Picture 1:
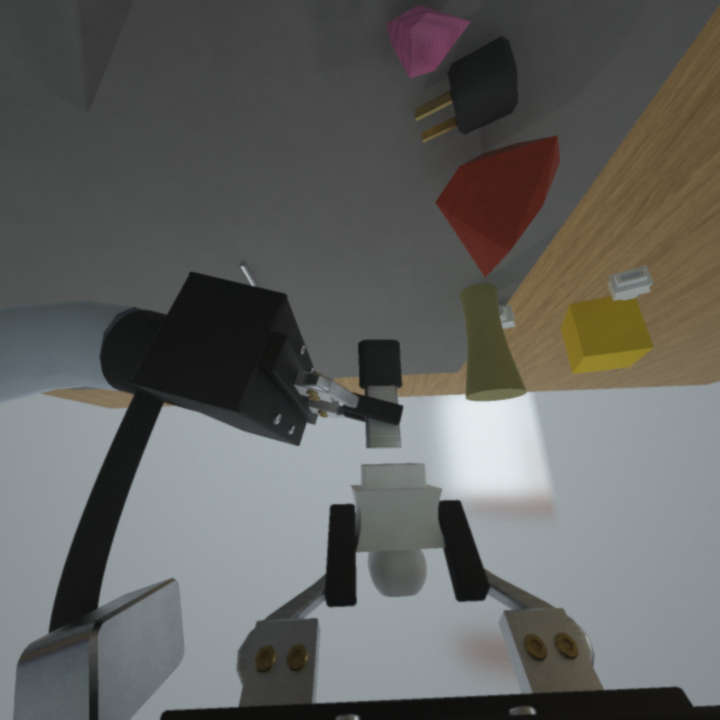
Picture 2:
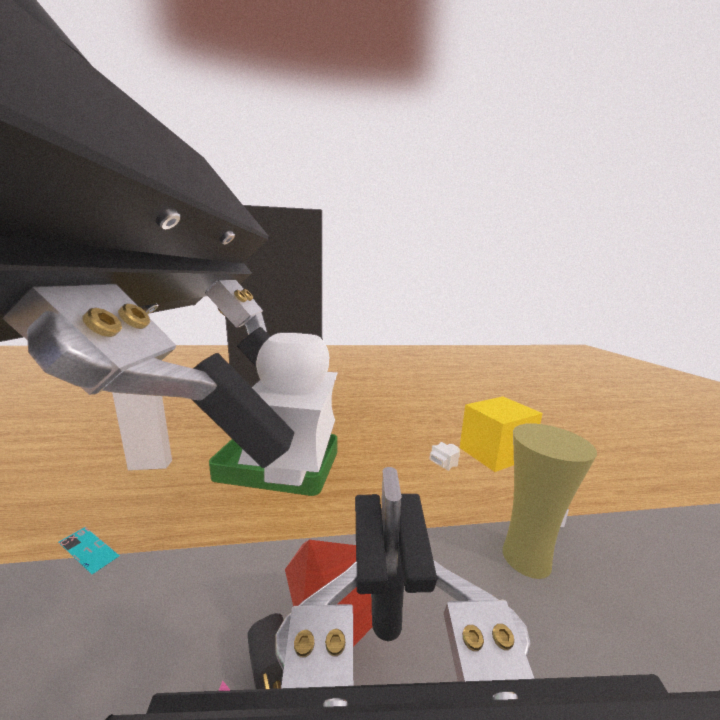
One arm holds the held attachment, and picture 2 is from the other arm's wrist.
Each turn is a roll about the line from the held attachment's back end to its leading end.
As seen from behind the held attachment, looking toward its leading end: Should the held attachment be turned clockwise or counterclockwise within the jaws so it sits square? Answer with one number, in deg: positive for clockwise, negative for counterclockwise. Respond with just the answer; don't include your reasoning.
-6
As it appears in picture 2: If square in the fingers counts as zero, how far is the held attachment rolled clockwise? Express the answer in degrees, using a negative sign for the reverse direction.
6
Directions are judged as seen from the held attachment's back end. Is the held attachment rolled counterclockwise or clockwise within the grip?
clockwise
